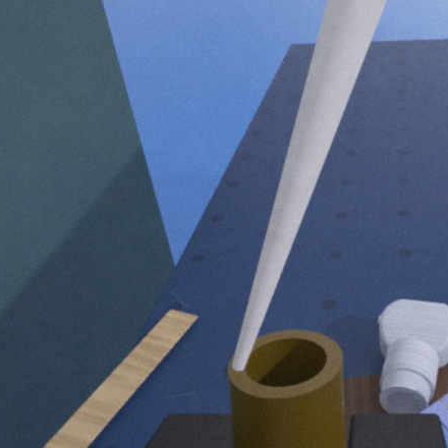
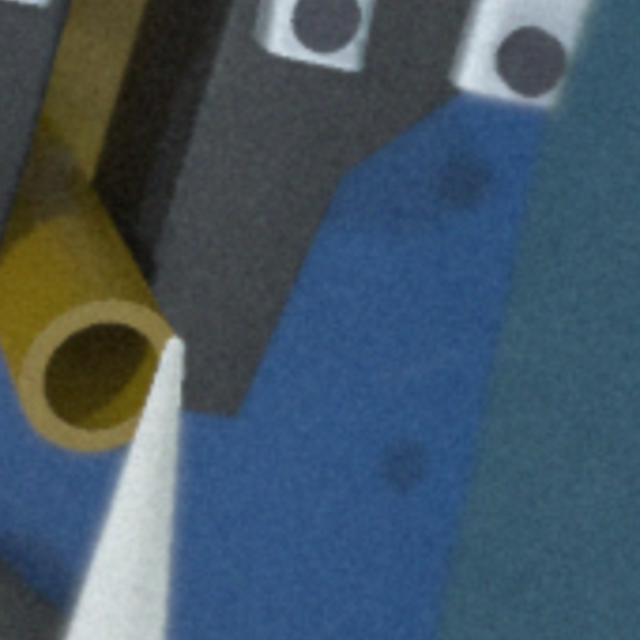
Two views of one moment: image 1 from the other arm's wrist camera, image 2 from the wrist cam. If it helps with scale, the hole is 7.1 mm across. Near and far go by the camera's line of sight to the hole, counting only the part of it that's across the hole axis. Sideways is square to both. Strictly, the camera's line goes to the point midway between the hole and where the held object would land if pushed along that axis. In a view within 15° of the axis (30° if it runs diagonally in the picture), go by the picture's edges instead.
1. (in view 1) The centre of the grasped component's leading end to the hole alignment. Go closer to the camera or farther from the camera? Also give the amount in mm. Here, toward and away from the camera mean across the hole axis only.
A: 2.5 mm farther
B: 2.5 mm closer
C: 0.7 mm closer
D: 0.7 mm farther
A
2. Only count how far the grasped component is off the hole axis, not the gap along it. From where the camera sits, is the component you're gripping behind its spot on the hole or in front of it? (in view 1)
In front
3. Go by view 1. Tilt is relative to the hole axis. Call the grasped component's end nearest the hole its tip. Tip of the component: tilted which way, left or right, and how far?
18.9° to the left
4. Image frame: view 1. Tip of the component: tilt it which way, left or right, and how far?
18.9° to the right
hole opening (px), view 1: [286, 360]
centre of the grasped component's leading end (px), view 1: [238, 366]
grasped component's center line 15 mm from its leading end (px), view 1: [292, 199]
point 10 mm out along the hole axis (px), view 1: [280, 255]
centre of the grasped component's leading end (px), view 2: [175, 345]
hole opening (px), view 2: [101, 376]
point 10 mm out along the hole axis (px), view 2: [140, 459]
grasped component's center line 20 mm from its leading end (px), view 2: [143, 504]
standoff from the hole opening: 1.8 mm
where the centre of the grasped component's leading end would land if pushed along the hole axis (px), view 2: [168, 332]
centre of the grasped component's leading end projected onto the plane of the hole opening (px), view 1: [239, 385]
